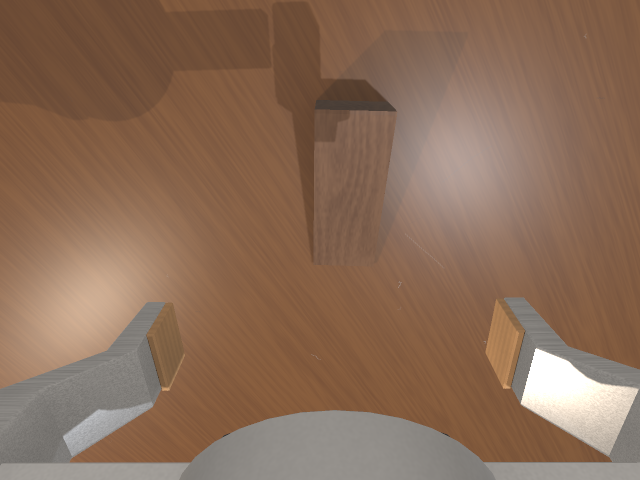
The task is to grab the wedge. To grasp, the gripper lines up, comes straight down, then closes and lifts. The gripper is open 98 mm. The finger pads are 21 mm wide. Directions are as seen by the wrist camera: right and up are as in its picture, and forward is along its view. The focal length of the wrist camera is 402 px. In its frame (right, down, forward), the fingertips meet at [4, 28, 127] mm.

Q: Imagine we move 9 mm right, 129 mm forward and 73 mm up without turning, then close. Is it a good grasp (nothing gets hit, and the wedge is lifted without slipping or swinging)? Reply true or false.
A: true
